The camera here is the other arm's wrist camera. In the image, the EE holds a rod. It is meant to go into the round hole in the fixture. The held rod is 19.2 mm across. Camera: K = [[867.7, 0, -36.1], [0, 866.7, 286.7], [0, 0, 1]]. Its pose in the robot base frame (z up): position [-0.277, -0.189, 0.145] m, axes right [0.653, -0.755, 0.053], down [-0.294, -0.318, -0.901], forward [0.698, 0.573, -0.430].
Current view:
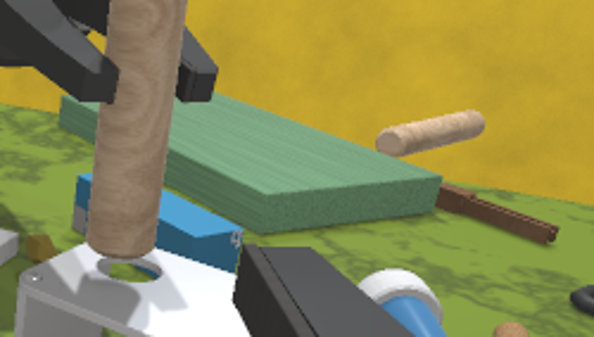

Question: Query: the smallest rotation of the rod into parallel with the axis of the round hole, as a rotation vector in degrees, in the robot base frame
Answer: [3, -2, 0]
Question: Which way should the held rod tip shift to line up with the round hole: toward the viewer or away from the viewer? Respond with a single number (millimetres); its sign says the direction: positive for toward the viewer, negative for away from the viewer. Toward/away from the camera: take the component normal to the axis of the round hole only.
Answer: -9
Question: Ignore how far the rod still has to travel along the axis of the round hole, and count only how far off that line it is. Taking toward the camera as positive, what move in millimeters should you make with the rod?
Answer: -9 mm
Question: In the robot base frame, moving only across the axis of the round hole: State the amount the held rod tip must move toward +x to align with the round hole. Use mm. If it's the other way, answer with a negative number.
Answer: +10
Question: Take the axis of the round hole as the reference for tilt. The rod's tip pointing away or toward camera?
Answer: toward
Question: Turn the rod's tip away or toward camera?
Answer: away
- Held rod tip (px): x=118, y=250
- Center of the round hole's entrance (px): x=129, y=268
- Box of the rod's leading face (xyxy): [92, 241, 145, 259]
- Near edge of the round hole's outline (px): x=127, y=281
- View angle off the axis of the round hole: 67 degrees
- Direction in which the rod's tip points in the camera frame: [-0.04, 0.92, 0.38]
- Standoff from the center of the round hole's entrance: 9 mm
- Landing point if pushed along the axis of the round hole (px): x=114, y=279
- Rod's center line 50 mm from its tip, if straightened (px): x=144, y=71
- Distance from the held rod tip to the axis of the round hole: 10 mm
